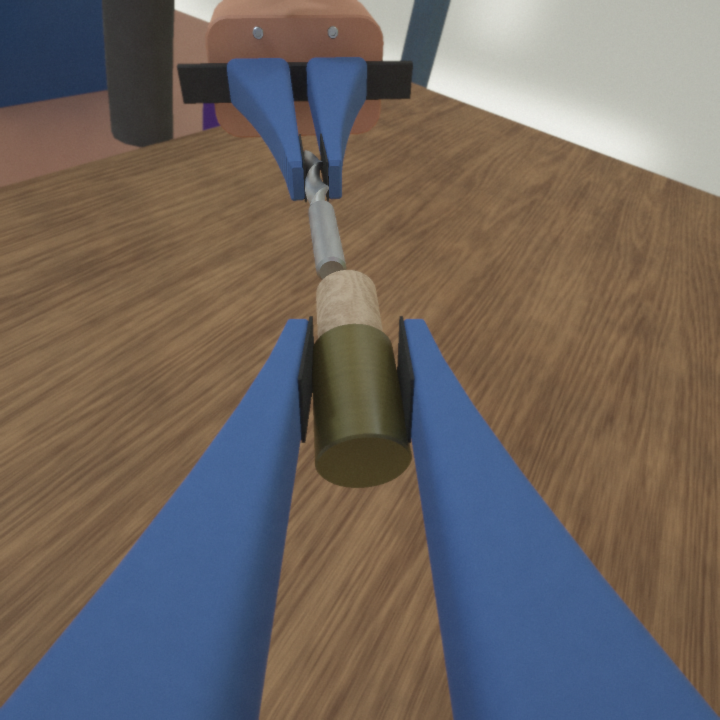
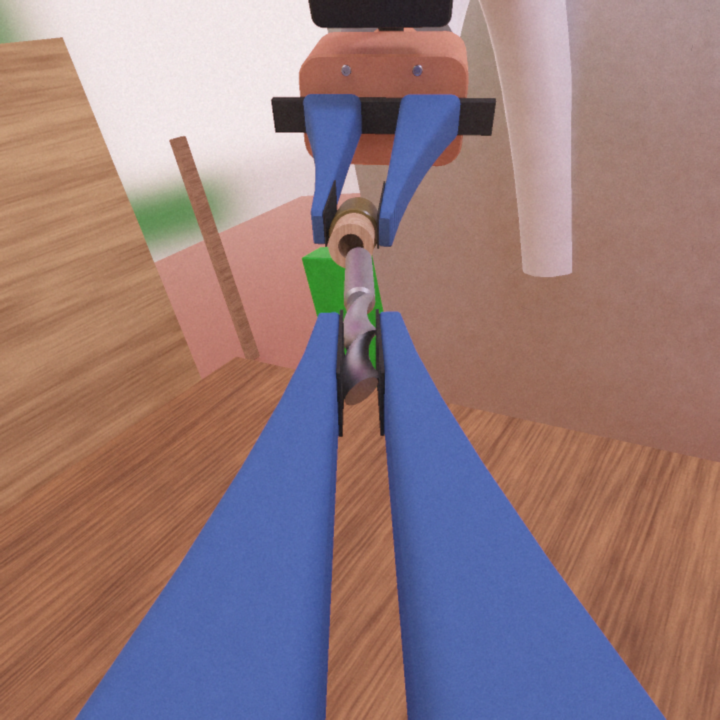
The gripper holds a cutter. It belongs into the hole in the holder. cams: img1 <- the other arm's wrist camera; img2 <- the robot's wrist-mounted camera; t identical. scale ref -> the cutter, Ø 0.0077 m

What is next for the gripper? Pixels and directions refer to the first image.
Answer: Tilt the cutter's rear end 3.2 degrees right and 4.2 degrees closer to the camera, pivoting on its leading end. Move the cutter 3.0 mm right and 1.1 mm closer to the camera. Then push it straight in.
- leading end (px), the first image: (331,271)
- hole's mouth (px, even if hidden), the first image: (346,294)
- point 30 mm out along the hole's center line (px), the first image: (338,224)
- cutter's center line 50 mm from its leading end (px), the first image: (316,186)
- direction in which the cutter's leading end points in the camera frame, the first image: [0.13, 0.67, -0.73]
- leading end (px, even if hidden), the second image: (358,259)
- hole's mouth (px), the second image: (350,246)
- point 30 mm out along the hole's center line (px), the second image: (344,272)
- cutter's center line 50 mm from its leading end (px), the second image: (360,335)
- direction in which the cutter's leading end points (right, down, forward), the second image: [0.00, -0.49, 0.87]
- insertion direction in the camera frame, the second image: [0.05, -0.42, 0.91]
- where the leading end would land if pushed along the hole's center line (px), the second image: (360,250)
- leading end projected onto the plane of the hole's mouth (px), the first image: (333,299)
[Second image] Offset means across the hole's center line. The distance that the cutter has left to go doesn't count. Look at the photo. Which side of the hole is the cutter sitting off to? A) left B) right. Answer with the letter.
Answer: B
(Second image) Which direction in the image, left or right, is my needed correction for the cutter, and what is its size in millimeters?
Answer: Left, 2.9 mm
